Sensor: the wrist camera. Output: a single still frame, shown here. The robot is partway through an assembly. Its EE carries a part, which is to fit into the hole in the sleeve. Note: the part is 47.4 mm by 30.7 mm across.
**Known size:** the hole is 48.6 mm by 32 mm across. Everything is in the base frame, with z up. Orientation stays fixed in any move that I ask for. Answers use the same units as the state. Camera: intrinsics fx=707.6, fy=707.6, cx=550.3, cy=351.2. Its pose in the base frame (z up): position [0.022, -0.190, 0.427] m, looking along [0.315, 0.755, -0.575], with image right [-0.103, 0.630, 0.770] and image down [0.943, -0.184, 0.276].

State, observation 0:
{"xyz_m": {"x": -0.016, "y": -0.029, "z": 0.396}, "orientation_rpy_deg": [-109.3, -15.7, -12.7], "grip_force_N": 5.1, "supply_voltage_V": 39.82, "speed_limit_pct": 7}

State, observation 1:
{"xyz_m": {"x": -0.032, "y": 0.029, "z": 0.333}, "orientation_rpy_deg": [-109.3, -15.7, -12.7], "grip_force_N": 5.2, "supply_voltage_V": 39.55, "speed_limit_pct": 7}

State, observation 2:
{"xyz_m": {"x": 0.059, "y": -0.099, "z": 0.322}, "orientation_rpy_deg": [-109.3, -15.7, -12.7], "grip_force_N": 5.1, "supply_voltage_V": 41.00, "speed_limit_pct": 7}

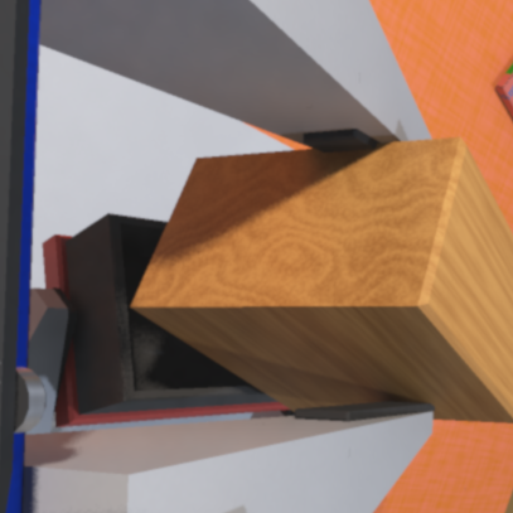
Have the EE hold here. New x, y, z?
{"x": 0.059, "y": -0.099, "z": 0.322}
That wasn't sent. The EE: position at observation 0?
{"x": -0.016, "y": -0.029, "z": 0.396}
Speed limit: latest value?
7%
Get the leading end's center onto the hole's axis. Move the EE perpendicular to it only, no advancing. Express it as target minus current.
{"x": 0.002, "y": 0.005, "z": 0.000}
